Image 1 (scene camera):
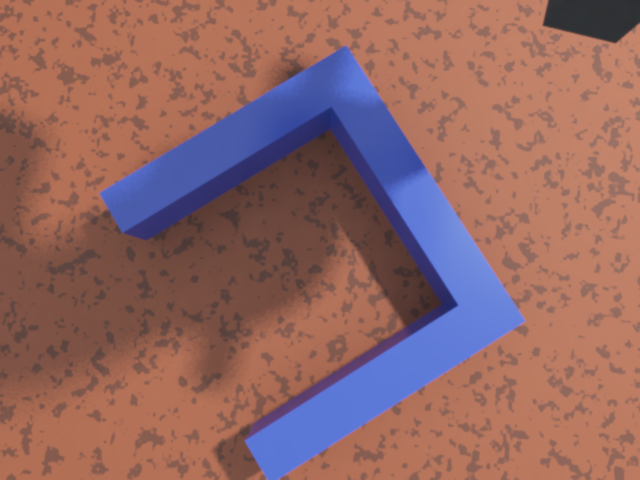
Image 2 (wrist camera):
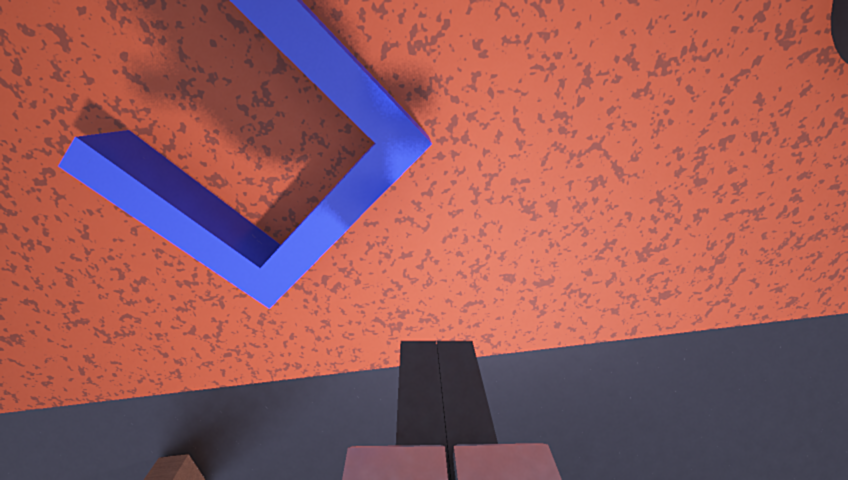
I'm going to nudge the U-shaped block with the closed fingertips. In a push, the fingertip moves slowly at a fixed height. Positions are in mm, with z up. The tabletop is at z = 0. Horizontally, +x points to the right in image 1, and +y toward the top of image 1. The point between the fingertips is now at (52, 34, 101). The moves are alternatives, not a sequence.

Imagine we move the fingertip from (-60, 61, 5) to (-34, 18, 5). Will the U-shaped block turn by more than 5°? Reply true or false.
false

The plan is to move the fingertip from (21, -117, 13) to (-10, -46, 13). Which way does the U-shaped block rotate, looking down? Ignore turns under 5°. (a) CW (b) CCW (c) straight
c

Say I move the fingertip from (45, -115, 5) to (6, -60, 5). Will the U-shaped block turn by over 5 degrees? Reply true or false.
false

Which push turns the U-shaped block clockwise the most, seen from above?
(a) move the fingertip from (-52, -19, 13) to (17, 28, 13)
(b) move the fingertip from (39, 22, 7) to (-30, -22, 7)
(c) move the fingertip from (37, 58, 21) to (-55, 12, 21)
(a)

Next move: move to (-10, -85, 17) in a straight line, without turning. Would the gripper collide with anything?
Yes.

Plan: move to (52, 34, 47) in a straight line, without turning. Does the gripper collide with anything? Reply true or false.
false

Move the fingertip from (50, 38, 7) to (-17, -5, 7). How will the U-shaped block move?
It slides, and turns counterclockwise by about 20° (seen from above).

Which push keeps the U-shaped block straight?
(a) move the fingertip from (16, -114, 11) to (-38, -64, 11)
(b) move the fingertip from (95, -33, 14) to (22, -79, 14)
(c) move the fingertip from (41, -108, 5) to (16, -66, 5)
(c)

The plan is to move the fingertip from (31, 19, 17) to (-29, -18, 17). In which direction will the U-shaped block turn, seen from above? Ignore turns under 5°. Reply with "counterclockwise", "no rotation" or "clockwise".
counterclockwise

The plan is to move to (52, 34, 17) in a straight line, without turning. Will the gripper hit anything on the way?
No.

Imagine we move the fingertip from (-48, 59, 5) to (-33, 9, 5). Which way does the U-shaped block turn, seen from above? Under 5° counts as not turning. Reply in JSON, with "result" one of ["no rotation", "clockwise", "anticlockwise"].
{"result": "no rotation"}
